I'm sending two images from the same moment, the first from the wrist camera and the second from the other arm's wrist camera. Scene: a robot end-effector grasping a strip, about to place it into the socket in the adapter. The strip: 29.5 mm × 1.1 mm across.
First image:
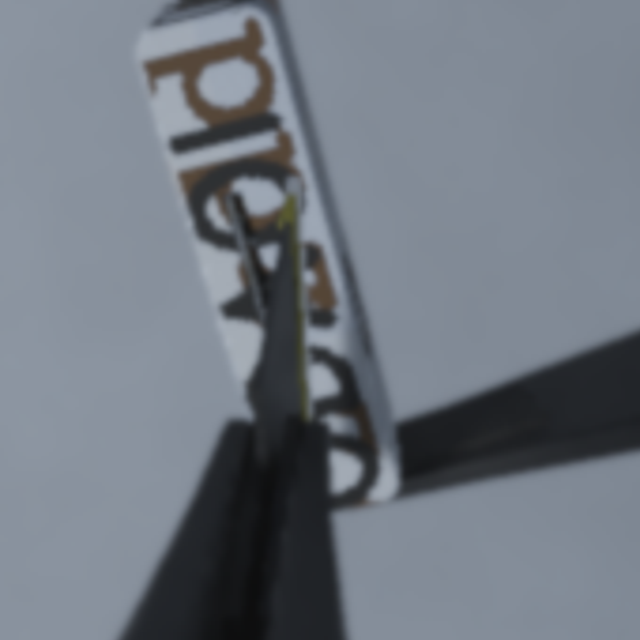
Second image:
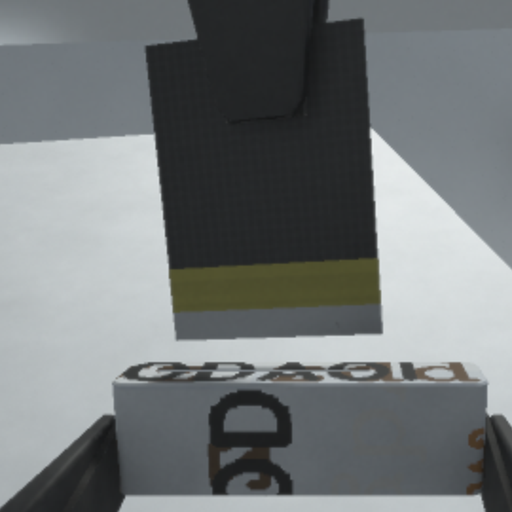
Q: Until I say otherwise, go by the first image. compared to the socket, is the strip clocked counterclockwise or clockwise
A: clockwise

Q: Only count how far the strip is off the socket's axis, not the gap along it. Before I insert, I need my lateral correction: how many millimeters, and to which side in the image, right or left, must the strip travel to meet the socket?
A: 2.3 mm, left

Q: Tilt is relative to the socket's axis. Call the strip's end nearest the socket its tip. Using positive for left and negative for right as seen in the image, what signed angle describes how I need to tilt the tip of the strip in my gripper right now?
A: 2°

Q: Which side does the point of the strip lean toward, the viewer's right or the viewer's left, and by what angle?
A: The viewer's right, 2°

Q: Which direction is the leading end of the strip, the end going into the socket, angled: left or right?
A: right

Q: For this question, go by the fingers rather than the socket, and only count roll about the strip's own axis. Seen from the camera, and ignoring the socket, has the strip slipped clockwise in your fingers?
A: No

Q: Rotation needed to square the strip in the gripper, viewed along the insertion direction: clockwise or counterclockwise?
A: Clockwise

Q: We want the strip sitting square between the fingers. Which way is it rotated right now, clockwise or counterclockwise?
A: Right now it's rotated counterclockwise, by 2°.

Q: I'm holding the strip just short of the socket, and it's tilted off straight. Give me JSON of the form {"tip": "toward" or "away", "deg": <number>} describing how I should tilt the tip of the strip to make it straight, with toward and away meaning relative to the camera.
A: {"tip": "away", "deg": 5}

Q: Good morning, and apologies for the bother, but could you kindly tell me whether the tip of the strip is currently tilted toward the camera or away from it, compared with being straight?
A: Toward

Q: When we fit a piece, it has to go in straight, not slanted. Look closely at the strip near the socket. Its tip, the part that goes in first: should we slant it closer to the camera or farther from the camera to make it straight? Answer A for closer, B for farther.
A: B

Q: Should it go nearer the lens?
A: No

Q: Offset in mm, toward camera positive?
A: 3.5 mm
